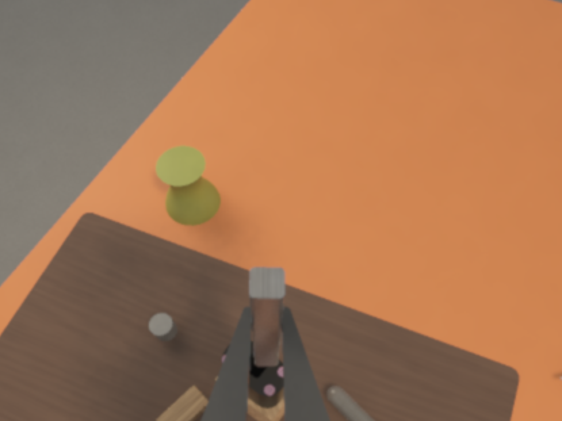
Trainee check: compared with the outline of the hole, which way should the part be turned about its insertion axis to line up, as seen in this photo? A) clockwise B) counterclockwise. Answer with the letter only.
A
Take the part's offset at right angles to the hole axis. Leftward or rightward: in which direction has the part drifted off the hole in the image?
Rightward
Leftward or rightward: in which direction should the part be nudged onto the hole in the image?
Leftward
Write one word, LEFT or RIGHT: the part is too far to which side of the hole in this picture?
RIGHT
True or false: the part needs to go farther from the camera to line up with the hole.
True
